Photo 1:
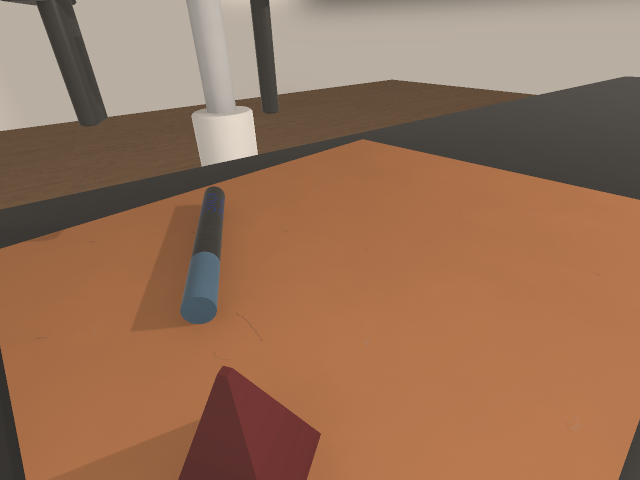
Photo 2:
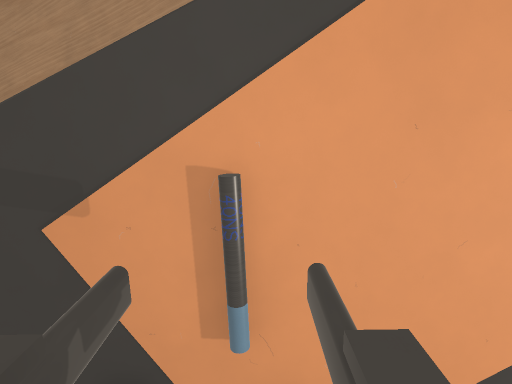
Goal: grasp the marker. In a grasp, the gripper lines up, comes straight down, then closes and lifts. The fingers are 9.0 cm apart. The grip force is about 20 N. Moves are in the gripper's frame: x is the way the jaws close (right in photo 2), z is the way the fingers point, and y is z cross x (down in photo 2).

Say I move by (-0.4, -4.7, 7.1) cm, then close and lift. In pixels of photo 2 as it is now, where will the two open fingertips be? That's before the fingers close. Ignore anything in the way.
(160, 174) and (286, 172)

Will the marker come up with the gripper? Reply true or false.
true

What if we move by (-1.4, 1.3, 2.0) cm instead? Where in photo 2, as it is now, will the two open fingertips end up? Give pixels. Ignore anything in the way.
(123, 289) and (277, 287)

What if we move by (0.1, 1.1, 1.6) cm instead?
(146, 288) and (304, 286)
